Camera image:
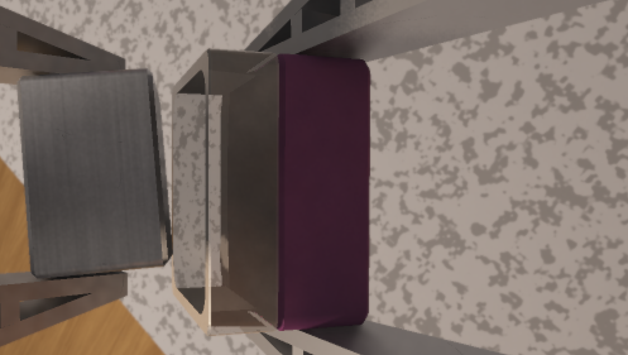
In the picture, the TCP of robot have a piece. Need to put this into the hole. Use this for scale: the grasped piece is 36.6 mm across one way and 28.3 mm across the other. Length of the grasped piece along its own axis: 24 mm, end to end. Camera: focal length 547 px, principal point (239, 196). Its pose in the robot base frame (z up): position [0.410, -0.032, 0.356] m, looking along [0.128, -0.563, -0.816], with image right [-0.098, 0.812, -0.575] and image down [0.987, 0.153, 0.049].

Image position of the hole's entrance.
(186, 191)
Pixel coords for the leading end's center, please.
(163, 172)
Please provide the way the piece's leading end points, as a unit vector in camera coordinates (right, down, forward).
[0.99, -0.09, 0.09]
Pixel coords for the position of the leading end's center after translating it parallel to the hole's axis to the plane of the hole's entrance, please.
(181, 172)
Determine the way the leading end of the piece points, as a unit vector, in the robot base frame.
[-0.17, 0.74, -0.65]
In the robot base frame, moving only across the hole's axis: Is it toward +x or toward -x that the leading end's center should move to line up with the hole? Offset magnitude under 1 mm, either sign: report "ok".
+x
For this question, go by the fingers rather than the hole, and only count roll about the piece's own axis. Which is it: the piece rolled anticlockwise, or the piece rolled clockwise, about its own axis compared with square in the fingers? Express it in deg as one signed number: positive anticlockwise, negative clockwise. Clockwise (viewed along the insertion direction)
3
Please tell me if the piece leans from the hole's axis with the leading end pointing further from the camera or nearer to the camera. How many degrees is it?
10° nearer
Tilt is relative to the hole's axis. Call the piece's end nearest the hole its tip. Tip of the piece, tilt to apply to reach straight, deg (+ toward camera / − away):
-10°
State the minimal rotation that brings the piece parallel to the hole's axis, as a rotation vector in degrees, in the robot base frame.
[-10, -5, -3]
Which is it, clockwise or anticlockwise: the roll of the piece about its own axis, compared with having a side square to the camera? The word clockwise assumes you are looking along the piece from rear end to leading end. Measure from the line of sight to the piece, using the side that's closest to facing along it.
Anticlockwise
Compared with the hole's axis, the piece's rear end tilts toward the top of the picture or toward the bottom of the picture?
Down
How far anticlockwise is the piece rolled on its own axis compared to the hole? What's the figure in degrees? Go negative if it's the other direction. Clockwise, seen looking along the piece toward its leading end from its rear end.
4
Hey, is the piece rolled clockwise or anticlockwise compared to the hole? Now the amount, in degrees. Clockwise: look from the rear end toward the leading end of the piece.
4° anticlockwise
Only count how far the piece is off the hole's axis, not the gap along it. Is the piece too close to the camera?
No.
